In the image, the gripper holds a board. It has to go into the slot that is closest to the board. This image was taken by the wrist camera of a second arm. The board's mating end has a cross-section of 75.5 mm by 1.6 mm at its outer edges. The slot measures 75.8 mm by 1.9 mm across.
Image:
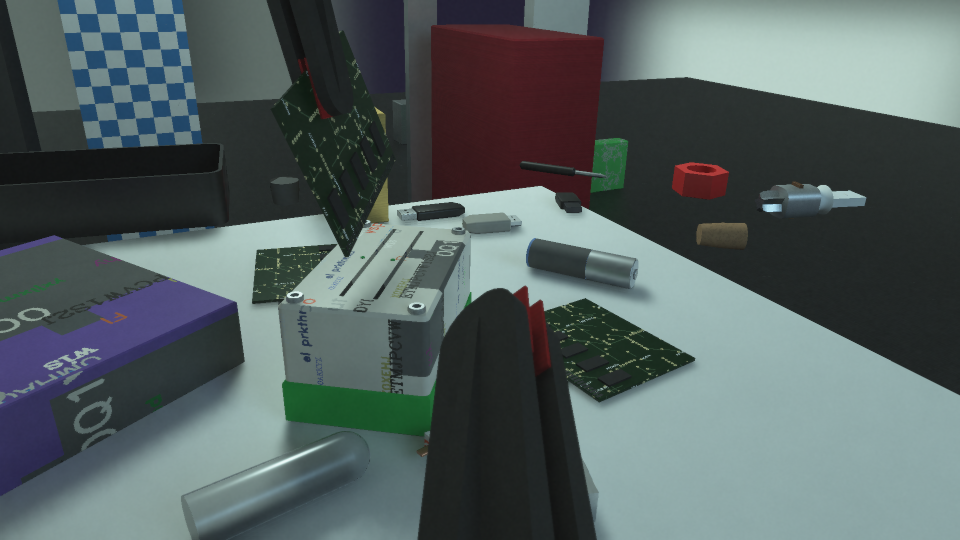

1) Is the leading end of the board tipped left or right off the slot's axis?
Right

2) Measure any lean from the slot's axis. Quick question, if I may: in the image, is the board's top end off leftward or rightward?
It is off 19° leftward.

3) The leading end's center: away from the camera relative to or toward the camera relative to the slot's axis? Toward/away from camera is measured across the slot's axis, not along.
Away

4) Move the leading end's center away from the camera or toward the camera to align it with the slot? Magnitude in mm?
Toward, 4.1 mm

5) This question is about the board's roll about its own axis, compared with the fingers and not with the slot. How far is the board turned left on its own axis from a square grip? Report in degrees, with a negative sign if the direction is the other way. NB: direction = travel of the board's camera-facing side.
0

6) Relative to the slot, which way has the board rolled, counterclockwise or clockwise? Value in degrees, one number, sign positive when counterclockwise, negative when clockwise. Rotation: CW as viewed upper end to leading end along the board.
-1

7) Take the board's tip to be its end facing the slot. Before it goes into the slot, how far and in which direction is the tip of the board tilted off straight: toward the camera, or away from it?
10° away from the camera

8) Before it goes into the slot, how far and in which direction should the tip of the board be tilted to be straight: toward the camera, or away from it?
10° toward the camera
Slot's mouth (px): (371, 258)
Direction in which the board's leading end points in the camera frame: [0.28, 0.78, 0.56]
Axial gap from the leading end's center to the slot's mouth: 23.5 mm
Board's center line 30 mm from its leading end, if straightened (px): (370, 133)
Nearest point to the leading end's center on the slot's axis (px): (368, 206)
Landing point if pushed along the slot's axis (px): (375, 254)
